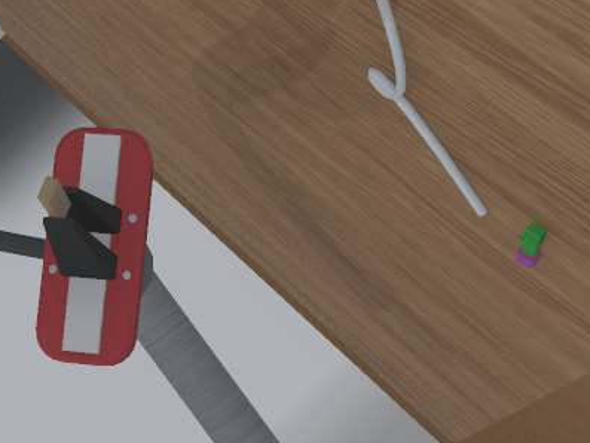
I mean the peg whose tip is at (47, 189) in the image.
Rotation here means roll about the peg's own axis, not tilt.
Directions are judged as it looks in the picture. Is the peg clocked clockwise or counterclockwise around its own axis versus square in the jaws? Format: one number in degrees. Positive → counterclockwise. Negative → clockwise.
-16.4
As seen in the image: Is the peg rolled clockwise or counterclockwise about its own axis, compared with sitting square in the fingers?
clockwise
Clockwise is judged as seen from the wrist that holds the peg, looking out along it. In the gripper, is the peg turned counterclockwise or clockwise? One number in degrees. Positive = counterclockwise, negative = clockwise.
+16.4
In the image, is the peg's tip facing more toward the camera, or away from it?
toward
